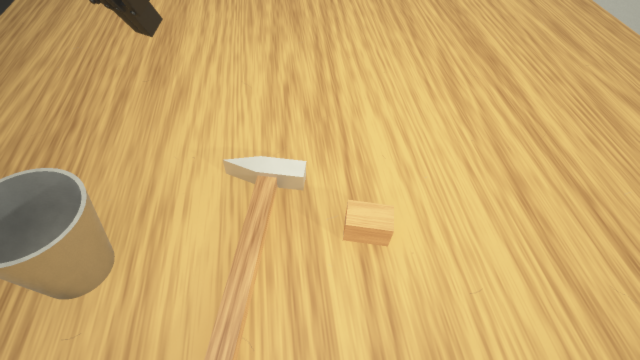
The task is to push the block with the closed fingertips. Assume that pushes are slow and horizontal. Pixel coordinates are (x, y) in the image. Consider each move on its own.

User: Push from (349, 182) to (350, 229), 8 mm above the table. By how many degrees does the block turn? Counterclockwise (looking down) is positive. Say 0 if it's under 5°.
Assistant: 68

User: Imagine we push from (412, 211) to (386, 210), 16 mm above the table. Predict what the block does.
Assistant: It slides, and turns counterclockwise by about 10° (seen from above).

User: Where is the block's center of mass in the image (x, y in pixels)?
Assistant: (368, 223)

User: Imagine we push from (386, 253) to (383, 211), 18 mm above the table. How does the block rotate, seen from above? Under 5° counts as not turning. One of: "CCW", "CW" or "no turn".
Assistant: CCW

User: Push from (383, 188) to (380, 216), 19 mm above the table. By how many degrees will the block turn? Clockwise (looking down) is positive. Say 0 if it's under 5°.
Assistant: 17

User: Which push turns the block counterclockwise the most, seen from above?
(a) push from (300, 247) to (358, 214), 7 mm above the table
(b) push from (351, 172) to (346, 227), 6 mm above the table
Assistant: (b)

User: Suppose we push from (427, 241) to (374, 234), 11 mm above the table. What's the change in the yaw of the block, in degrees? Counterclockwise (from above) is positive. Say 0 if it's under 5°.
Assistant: -33

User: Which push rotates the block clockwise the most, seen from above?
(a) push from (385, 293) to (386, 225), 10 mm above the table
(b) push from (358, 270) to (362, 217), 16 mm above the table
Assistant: (b)
